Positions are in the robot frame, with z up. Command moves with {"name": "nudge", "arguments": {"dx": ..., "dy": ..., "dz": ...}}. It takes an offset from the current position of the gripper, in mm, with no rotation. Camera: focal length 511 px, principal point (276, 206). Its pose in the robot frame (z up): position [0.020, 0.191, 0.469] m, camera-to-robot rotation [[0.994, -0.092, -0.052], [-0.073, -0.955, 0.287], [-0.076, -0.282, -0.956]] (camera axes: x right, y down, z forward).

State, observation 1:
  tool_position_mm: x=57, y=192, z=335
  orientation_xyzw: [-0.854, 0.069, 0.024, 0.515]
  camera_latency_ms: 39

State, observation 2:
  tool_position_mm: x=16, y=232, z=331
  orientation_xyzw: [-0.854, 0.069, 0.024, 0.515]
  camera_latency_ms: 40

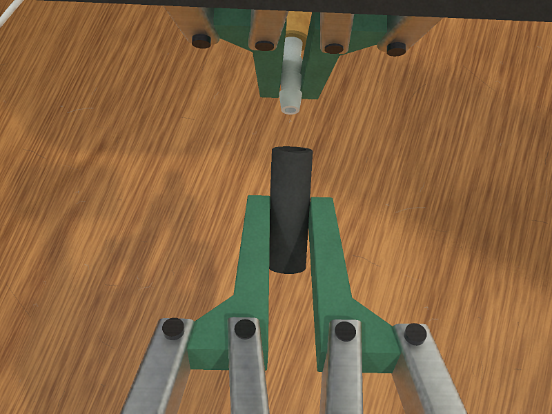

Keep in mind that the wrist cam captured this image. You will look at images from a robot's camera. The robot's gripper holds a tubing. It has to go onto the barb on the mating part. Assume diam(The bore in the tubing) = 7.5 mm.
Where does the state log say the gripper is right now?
x=16, y=232, z=331

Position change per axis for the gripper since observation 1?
x=-41, y=40, z=-4
